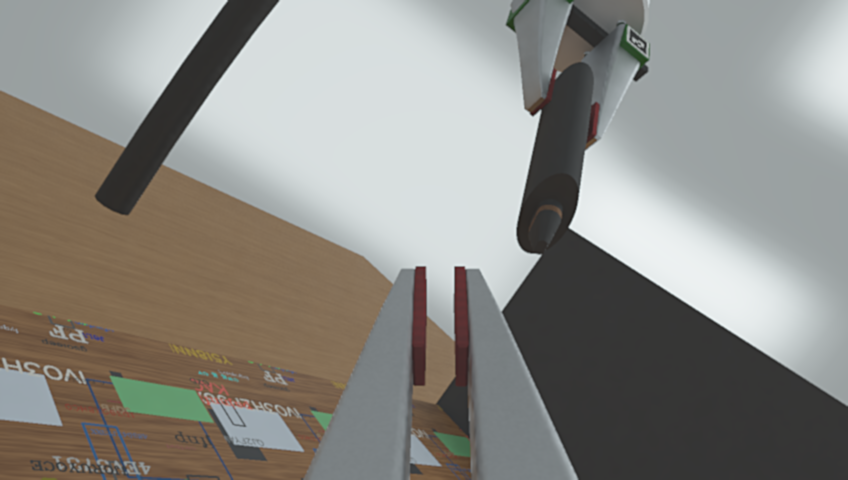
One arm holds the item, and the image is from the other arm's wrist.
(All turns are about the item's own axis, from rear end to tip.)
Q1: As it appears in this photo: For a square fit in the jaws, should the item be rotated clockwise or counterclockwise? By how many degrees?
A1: Clockwise, 22 deg
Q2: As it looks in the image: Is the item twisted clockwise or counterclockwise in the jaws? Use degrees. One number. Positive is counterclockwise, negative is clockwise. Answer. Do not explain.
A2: 22
